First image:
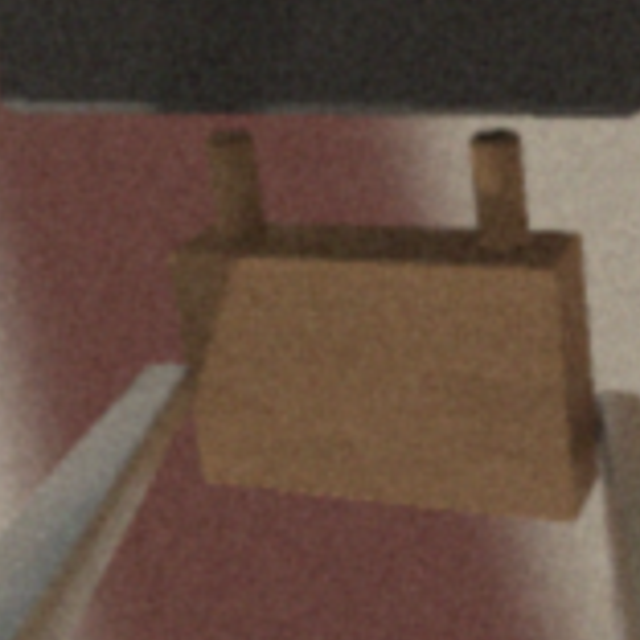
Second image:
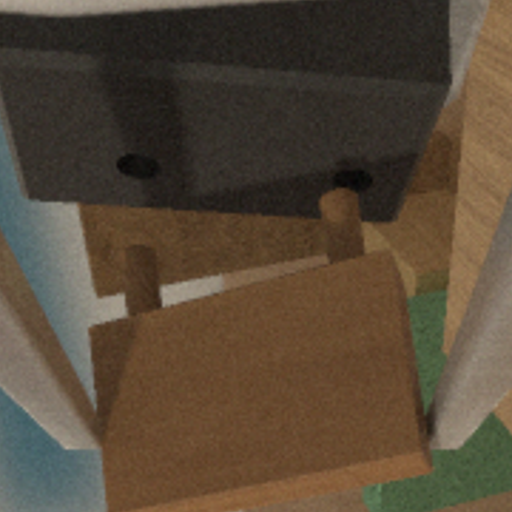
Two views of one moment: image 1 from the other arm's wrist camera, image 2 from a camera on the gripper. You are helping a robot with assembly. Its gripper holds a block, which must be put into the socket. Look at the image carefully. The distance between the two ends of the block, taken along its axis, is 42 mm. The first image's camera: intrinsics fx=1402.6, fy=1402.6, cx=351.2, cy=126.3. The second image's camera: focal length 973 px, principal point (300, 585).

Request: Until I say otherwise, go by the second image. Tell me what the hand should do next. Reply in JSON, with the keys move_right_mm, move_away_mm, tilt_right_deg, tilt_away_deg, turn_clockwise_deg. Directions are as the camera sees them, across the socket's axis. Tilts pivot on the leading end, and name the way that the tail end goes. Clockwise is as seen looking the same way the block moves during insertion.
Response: {"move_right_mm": 1.7, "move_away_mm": -1.8, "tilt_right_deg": -7, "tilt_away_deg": -1, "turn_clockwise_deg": 23}

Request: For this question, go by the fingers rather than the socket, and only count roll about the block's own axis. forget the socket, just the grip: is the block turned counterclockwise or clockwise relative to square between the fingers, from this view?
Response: counterclockwise

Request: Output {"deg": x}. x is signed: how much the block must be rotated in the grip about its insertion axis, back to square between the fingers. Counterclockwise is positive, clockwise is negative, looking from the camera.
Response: {"deg": -17}
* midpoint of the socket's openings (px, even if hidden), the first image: (370, 72)
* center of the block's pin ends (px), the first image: (355, 133)
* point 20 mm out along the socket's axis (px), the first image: (368, 248)
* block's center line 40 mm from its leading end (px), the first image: (395, 460)
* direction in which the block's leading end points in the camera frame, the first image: [-0.12, -0.96, -0.25]
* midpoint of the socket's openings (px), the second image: (246, 174)
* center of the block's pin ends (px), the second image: (235, 224)
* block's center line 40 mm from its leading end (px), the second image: (268, 479)
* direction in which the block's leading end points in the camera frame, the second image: [-0.13, -0.98, 0.16]
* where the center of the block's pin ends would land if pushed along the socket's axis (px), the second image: (235, 180)
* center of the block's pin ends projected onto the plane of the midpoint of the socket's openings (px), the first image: (356, 69)
